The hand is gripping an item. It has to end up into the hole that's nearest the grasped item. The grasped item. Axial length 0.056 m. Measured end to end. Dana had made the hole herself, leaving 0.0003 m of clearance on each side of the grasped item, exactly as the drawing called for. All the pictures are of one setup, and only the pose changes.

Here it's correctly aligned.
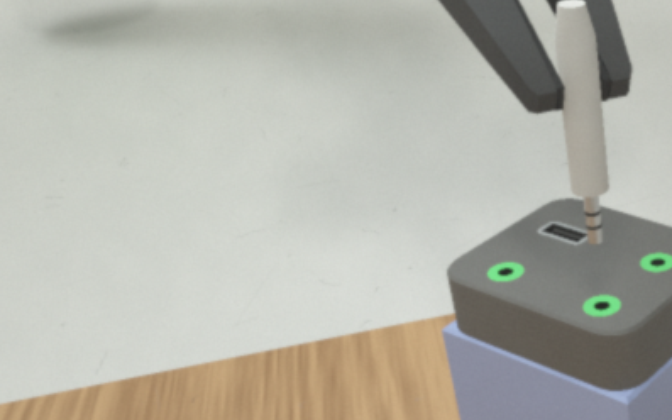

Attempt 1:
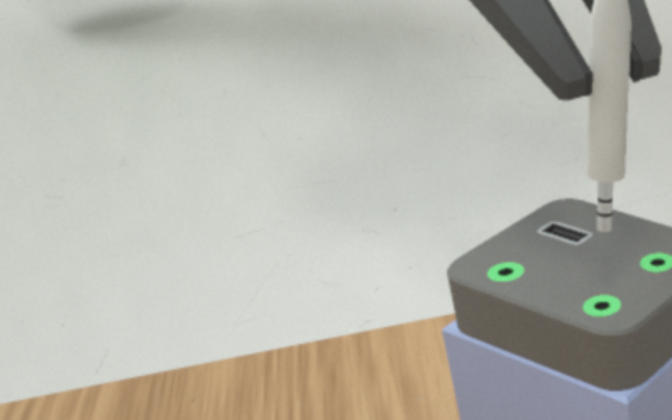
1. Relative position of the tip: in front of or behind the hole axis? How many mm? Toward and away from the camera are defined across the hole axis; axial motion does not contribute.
behind, 1 mm

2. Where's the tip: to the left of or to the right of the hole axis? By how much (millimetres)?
right, 2 mm

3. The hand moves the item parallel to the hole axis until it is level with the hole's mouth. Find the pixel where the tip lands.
[611, 303]

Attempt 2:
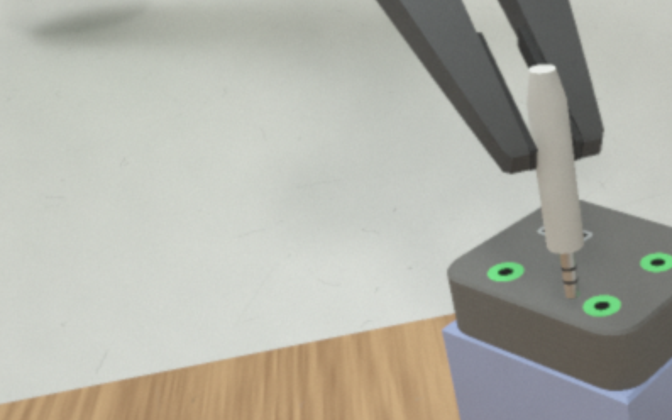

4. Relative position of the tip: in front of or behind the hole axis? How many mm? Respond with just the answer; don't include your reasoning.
0 mm

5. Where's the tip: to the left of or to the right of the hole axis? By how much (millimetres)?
left, 7 mm

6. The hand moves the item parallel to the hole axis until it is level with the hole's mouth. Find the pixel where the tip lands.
[574, 309]

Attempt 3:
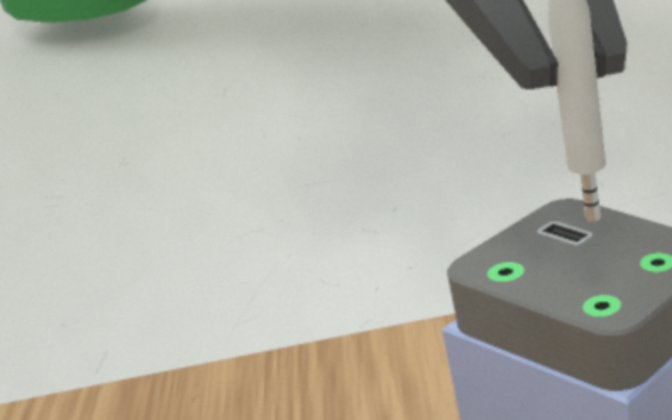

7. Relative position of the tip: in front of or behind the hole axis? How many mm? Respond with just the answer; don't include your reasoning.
0 mm

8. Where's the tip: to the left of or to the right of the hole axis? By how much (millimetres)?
0 mm

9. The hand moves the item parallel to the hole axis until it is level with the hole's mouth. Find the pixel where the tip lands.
[602, 305]

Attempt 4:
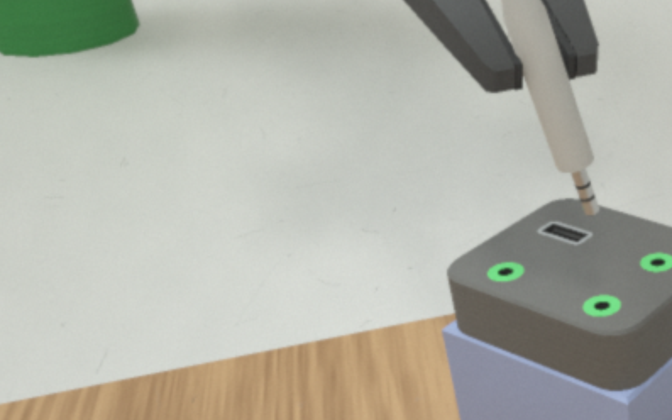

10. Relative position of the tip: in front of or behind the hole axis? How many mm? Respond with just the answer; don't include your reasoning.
0 mm

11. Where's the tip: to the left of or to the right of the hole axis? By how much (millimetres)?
0 mm

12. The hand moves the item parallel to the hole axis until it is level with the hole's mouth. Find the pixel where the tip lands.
[602, 305]

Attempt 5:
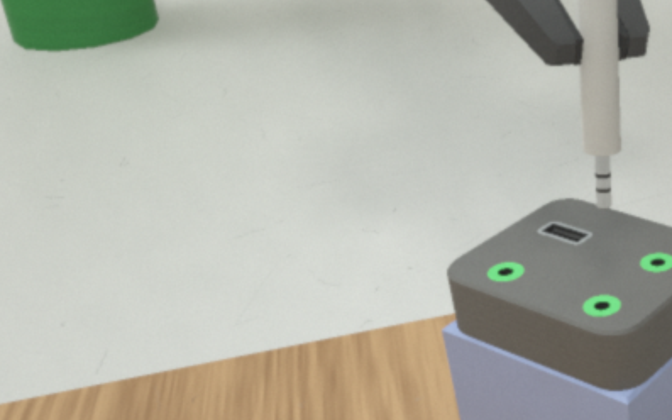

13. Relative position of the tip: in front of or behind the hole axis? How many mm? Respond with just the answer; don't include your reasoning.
behind, 4 mm

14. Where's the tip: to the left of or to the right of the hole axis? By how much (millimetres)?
right, 3 mm

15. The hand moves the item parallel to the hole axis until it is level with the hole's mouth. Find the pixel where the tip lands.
[612, 296]

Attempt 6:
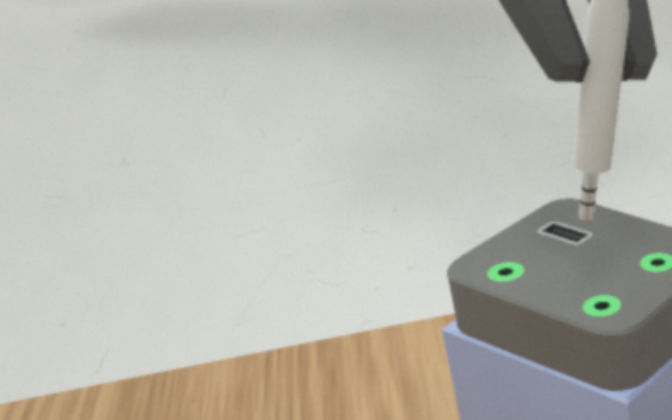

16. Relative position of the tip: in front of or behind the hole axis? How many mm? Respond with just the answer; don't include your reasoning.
behind, 3 mm

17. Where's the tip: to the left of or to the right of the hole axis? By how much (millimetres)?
left, 2 mm

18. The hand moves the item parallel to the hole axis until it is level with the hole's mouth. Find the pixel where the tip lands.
[594, 300]

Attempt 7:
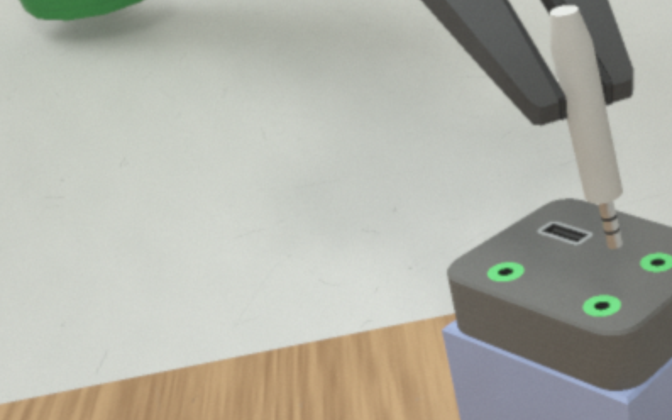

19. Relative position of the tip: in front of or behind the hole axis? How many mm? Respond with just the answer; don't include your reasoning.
in front, 4 mm

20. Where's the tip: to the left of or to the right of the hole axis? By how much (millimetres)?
right, 4 mm

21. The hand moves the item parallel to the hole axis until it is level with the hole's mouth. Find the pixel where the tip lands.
[621, 312]
